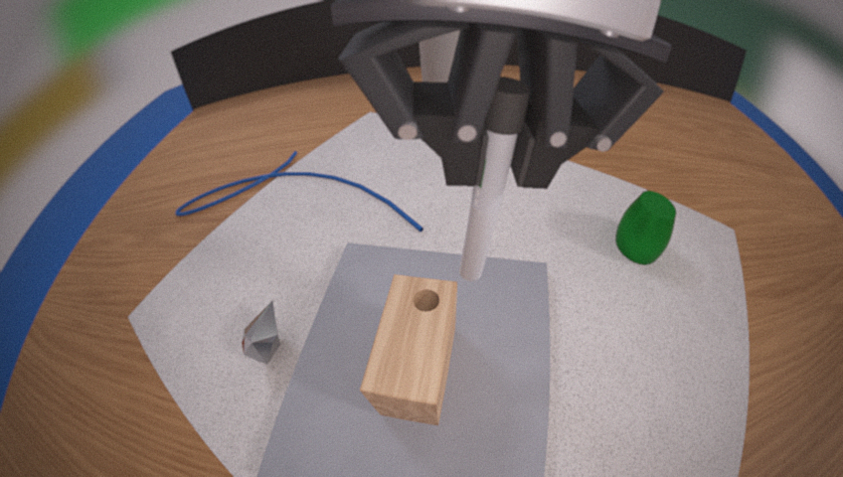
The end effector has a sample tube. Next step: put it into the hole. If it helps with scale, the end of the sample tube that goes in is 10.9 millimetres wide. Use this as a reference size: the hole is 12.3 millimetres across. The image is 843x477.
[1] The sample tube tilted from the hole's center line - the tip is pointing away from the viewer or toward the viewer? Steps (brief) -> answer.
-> Tip at (470, 272)
50 mm back along its center line: (487, 194)
If it were straight, that would be at (476, 188)
The difference has a component of 4.9 px toward the viewer
At about 1.73 px/mm, that's 4.9 / 1.73 = 2.8 mm
Its top leans asin(2.8 / 50) = 3° that way, so its tip points away from the viewer
Final answer: away
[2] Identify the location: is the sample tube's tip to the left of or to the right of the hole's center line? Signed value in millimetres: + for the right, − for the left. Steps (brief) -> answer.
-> Tip at (470, 272), hole at (426, 300)
Gap along the axis ≈ 2.9 mm
Pushed straight in, it lands at (469, 276)
Its miss has a component of 43.5 px to the right
Scale that way ≈ 2.13 px/mm
Offset = 43.5 / 2.13 = 20.4 mm
Final answer: 20.4
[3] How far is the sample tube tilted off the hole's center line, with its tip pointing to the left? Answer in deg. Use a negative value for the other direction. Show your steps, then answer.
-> Tip at (470, 272)
50 mm back along its center line: (487, 194)
If it were straight, that would be at (476, 188)
The difference has a component of 10.5 px to the right
At about 2.74 px/mm, that's 10.5 / 2.74 = 3.8 mm
Its top leans asin(3.8 / 50) = 4° that way, so its tip points to the left
Final answer: 4
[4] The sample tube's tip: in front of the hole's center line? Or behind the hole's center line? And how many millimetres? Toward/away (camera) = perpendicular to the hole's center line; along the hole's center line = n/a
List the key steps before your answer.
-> Tip at (470, 272), hole at (426, 300)
Gap along the axis ≈ 2.9 mm
Pushed straight in, it lands at (469, 276)
Its miss has a component of 24.2 px away from the viewer
Scale that way ≈ 1.75 px/mm
Offset = 24.2 / 1.75 = 13.8 mm
Final answer: behind, 13.8 mm
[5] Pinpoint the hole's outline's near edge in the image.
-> (425, 311)
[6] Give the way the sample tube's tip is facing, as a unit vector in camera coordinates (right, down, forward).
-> [0.00, 0.63, 0.78]
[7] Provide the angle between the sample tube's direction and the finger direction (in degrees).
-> 0 degrees
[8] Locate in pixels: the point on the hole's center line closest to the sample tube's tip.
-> (425, 296)
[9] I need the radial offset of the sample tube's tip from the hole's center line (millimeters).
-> 24.7 mm
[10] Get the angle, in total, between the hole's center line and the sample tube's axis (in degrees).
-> 5 degrees
